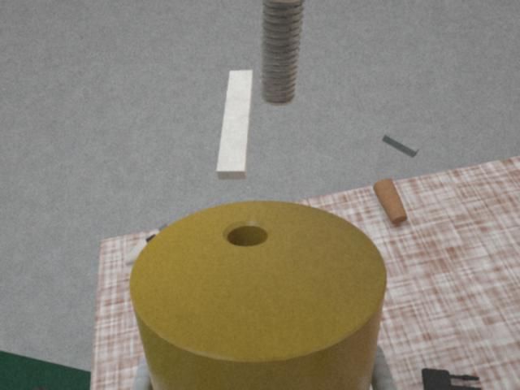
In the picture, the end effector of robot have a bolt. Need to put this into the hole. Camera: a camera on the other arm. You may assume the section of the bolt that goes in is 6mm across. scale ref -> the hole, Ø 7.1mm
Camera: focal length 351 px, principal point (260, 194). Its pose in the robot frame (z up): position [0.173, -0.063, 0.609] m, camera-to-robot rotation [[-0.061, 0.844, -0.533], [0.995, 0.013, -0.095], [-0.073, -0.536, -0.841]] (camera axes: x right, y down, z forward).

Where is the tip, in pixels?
(276, 97)

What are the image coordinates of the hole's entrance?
(247, 232)

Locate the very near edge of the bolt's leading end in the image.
(277, 106)

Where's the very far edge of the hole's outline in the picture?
(247, 222)

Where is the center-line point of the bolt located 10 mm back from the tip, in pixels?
(280, 34)

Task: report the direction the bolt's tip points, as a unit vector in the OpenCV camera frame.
[-0.03, 0.72, 0.70]

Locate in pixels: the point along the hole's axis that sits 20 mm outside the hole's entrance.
(241, 118)

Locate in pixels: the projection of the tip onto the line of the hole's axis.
(240, 106)

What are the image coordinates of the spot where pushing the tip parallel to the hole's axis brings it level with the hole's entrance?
(277, 213)

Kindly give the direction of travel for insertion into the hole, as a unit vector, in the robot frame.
[0.53, 0.00, -0.85]

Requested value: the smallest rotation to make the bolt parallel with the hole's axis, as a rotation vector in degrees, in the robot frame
[4, -18, 3]

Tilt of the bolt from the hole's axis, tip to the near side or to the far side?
Far side

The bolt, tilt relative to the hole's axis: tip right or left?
Left

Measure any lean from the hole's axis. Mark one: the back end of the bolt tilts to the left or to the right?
right

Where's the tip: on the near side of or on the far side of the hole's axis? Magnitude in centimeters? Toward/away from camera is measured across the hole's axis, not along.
0.64 cm to the far side

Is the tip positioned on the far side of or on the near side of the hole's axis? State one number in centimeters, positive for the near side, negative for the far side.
-0.64
